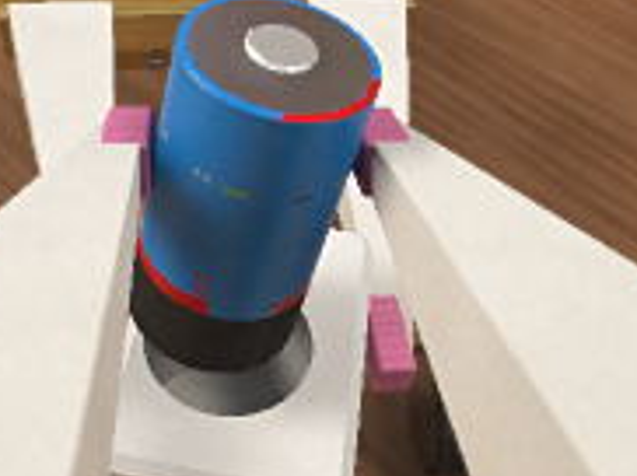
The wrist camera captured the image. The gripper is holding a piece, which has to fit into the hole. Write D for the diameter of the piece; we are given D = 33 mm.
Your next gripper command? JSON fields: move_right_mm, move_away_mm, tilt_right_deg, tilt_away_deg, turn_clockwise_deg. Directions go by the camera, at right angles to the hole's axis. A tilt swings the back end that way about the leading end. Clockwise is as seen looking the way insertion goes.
{"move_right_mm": 3.8, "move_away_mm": -0.8, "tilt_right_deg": -7, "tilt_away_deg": -3, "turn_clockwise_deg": 0}
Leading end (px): [212, 301]
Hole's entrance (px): [228, 339]
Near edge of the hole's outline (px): [222, 416]
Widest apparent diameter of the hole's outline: 169 px
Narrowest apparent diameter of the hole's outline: 143 px
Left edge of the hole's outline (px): [144, 332]
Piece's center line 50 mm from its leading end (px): [266, 104]
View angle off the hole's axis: 35°
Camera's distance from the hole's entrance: 20.4 cm
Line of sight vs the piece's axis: 40°
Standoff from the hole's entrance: 10.8 mm
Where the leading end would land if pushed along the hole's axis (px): [209, 334]
